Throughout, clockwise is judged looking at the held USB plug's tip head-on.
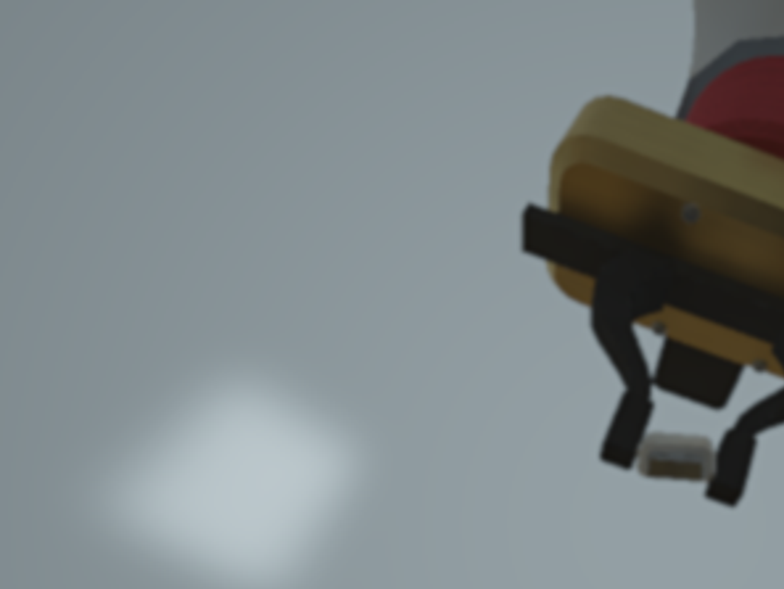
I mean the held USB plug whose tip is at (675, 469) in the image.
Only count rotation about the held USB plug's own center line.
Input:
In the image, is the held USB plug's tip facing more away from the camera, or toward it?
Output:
Toward

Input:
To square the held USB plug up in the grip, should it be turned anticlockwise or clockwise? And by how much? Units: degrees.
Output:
16° clockwise
